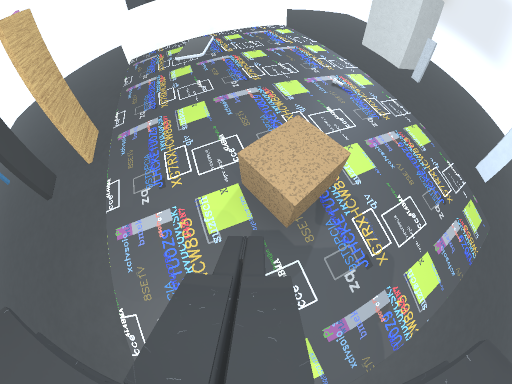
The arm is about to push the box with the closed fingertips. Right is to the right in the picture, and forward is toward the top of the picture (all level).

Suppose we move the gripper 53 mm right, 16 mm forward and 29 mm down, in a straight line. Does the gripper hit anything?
No.

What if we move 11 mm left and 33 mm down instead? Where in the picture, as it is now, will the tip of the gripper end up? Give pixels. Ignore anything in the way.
(235, 256)

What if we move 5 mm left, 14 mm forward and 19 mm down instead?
(241, 235)
